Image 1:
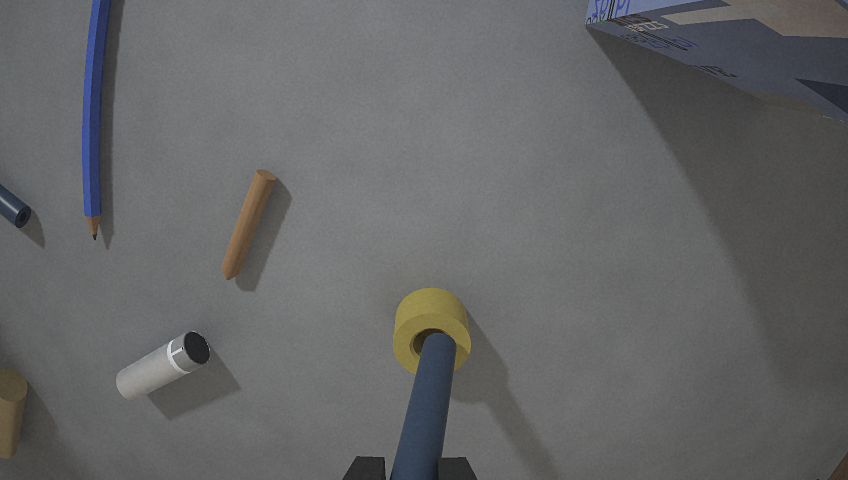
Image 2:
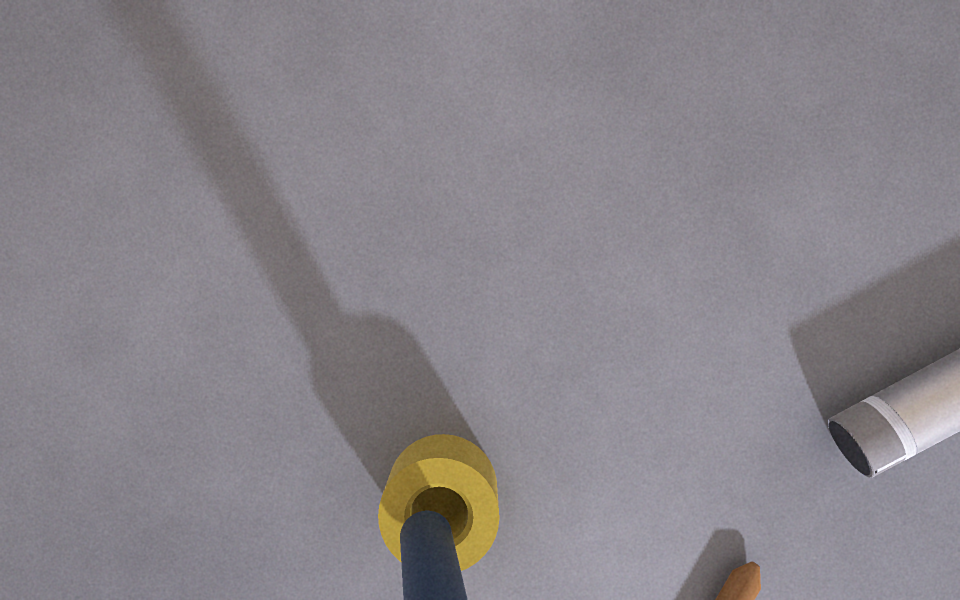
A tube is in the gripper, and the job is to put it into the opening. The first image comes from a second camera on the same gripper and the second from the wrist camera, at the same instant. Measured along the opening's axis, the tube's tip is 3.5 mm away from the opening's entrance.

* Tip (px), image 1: [439, 346]
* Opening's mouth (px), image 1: [431, 346]
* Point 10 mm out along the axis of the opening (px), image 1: [432, 365]
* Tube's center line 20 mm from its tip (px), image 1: [432, 388]
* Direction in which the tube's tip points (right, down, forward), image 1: [0.14, -0.37, 0.92]
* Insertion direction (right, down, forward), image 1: [0.00, -0.36, 0.93]
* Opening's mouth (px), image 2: [438, 517]
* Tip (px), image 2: [425, 535]
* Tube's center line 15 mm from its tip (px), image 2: [431, 571]
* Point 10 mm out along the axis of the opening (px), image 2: [435, 538]
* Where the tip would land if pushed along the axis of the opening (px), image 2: [427, 528]
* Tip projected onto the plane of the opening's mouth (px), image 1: [439, 340]
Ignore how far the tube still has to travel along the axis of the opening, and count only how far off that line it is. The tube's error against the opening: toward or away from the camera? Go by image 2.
Away
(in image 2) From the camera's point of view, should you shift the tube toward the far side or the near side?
The near side
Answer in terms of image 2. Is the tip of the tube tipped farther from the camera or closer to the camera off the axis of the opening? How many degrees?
1.6° farther
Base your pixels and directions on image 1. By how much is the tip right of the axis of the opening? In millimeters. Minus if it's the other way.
2.5
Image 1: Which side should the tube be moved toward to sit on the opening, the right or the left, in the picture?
left
